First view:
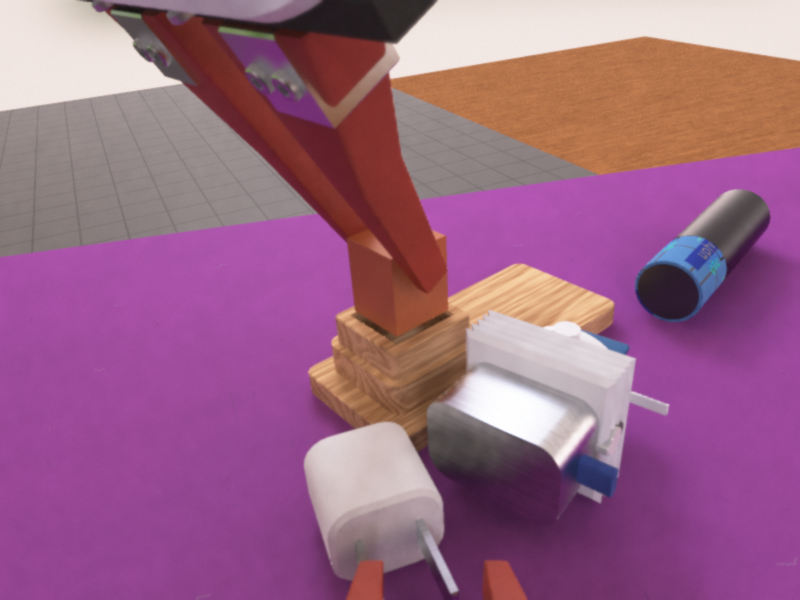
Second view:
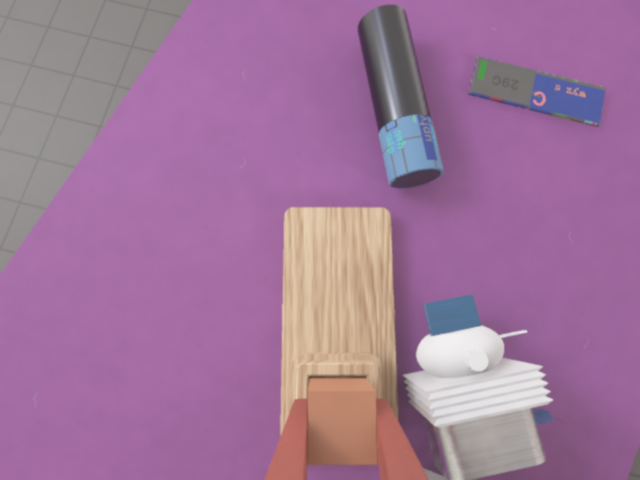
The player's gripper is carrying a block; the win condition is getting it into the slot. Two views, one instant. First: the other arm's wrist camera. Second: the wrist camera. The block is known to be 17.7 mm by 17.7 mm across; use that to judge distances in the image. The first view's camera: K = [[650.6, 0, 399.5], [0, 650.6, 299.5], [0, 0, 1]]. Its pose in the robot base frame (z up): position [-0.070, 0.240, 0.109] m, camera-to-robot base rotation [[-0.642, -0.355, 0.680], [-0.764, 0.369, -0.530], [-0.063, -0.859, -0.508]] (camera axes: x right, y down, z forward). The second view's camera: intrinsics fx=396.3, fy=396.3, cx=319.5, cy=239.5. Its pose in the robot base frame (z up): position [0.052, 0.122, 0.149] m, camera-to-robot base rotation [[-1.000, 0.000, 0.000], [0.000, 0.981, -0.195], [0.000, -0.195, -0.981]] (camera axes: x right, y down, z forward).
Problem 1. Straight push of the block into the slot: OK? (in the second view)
Yes. It's lined up and straight, so push it straight in.
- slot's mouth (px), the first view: (401, 314)
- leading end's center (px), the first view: (401, 310)
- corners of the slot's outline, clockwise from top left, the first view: (352, 315), (405, 290), (451, 314), (397, 342)
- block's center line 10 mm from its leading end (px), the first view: (398, 277)
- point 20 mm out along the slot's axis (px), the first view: (396, 247)
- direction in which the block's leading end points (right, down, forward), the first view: [0.06, 0.86, 0.51]
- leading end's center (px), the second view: (338, 408)
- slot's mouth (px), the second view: (338, 407)
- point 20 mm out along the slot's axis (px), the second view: (341, 424)
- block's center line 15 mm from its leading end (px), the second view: (340, 420)
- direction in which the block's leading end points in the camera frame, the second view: [0.00, 0.20, 0.98]
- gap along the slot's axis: 1 mm
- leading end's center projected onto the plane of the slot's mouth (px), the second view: (338, 407)
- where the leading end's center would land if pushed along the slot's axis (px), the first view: (401, 314)
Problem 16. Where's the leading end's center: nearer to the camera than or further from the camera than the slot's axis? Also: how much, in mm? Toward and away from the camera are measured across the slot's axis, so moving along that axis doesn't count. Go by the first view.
0 mm
